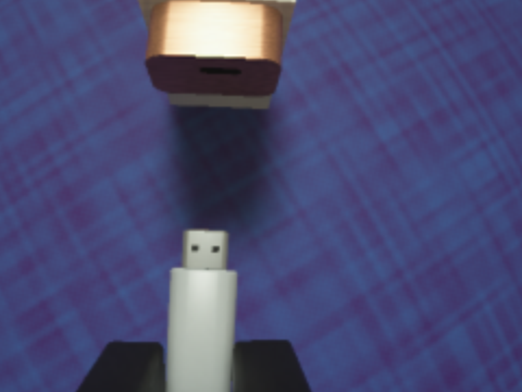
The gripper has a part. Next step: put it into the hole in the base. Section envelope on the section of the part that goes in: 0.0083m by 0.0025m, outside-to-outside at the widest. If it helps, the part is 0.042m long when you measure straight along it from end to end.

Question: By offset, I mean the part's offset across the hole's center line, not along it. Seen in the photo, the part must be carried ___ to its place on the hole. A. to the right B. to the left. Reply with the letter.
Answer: A

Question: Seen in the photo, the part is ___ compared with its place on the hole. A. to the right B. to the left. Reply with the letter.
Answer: B

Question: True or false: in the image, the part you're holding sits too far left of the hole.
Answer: True

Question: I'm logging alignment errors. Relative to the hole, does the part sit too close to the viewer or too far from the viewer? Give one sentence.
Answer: It sits too close to the viewer.
